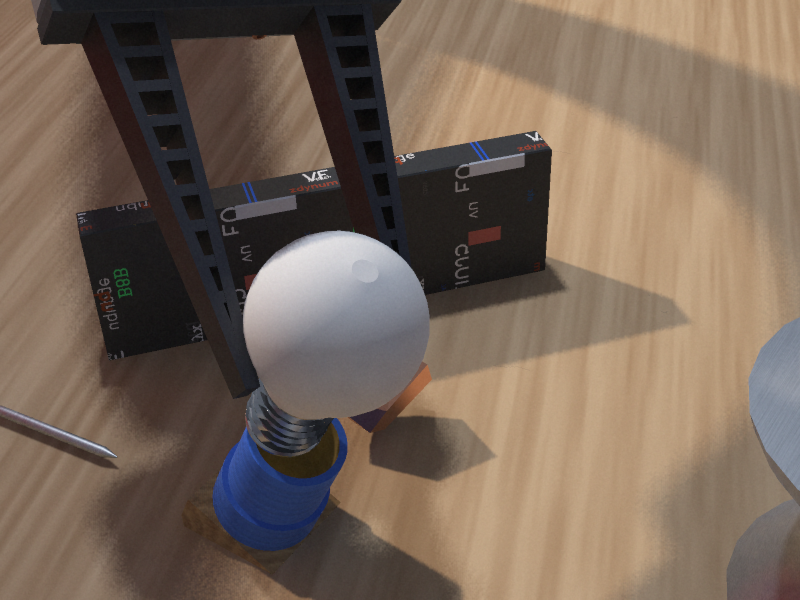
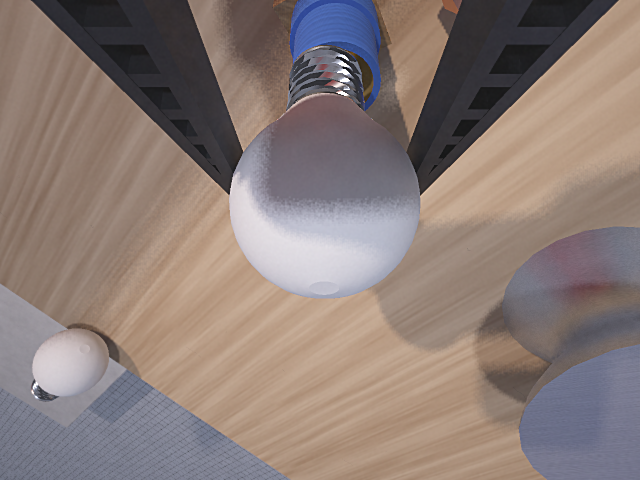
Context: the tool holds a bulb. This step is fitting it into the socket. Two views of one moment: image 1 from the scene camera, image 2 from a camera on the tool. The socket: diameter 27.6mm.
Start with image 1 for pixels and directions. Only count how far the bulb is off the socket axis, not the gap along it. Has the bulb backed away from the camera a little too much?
Yes
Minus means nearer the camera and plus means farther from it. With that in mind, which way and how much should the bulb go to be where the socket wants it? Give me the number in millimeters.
-1 mm
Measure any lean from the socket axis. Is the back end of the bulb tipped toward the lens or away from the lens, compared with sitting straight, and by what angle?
Toward the lens, 2°
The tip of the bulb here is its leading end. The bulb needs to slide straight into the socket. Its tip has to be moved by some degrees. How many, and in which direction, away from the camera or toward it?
2 degrees, toward the camera.
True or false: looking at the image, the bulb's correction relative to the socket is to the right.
True
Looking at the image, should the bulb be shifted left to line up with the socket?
No
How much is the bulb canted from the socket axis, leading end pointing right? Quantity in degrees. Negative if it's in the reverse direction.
-1
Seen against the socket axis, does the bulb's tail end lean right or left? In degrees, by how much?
Right, 1°
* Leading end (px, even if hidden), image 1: [283, 422]
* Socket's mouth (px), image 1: [297, 439]
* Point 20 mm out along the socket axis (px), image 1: [314, 406]
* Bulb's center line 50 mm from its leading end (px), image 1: [329, 337]
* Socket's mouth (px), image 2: [336, 84]
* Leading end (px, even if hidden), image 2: [325, 76]
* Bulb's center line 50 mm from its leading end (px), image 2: [325, 185]
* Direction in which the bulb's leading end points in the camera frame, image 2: [0.01, -0.84, 0.55]
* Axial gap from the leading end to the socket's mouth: 3 mm
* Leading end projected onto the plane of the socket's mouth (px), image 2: [325, 71]
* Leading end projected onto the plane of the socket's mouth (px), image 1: [280, 427]
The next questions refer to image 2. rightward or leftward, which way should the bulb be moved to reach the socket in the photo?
rightward
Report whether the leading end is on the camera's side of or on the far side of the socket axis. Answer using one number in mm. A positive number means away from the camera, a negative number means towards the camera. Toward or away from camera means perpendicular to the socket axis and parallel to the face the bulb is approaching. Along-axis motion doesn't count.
-5
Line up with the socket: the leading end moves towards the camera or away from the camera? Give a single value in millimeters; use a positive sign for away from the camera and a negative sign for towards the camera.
5
